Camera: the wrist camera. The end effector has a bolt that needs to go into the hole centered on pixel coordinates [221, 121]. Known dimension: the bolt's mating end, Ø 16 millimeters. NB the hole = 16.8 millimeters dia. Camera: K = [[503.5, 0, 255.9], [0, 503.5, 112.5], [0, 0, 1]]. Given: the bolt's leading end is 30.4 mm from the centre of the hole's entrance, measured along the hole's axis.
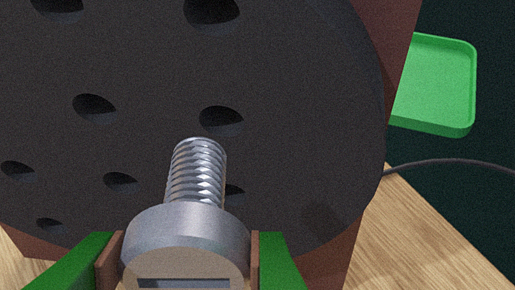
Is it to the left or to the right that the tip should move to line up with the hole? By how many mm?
Right, 4.1 mm
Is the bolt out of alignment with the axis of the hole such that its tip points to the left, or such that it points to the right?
Left
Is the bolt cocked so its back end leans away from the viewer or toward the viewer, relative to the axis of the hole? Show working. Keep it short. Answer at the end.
If it were straight, the bolt would be seen about 54° from end-on
It's seen about 44° from end-on
Its back end leans 54 - 44 = 10° toward the viewer, so its tip points away from the viewer
Answer: Toward
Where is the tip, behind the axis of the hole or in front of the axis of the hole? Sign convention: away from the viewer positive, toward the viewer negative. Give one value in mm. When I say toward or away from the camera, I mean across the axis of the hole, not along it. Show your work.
Tip at (199, 155), hole at (221, 121)
Gap along the axis ≈ 30.4 mm
Pushed straight in, it lands at (219, 82)
Its miss has a component of 37.0 px toward the viewer
Scale that way ≈ 1.95 px/mm
Offset = 37.0 / 1.95 = 19.0 mm
Answer: -19.0
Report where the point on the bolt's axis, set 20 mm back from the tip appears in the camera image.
(193, 208)
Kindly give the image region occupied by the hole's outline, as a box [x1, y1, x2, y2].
[198, 105, 244, 136]
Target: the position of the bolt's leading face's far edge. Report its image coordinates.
(196, 172)
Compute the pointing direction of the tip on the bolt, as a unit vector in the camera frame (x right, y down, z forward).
[0.00, -0.63, 0.78]
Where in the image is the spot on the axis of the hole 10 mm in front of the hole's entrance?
(216, 143)
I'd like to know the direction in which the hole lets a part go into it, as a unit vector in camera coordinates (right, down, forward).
[0.13, -0.73, 0.67]
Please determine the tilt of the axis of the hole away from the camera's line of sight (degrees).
50°
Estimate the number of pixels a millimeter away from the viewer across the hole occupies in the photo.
1.8
